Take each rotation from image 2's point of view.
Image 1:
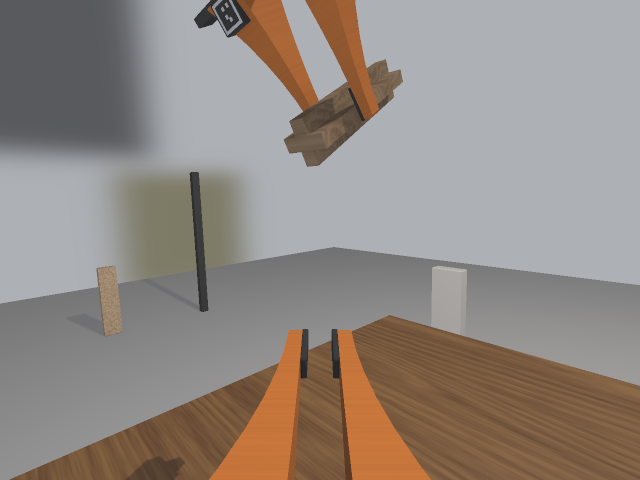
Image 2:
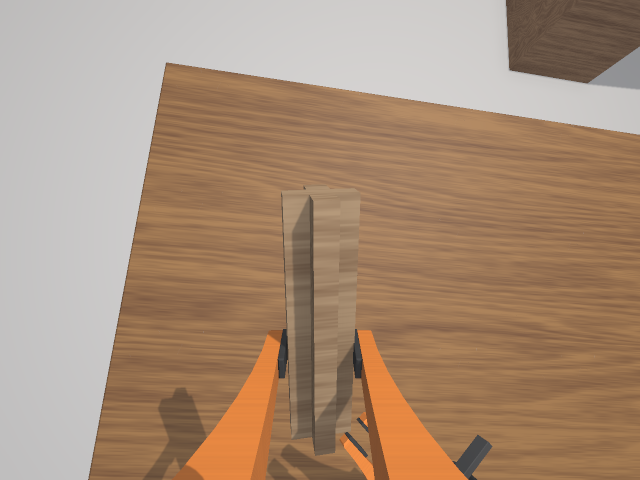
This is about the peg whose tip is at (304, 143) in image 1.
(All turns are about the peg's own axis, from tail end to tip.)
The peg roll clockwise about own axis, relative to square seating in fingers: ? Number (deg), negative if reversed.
-9
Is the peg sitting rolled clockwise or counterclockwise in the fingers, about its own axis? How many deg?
9 degrees counterclockwise
